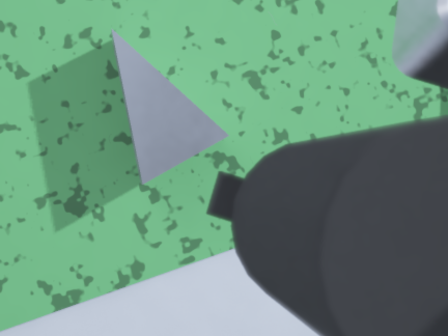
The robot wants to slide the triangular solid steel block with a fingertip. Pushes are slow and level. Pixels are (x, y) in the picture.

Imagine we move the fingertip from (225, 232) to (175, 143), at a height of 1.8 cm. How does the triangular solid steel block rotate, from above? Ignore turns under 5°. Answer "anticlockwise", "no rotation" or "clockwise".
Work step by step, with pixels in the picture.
In the picture, it goes mostly up.
The center of mass is at (159, 117).
The push's line passes through the center of mass.
Pushing up, through the center of mass, slides it with almost no turn.
Answer: no rotation
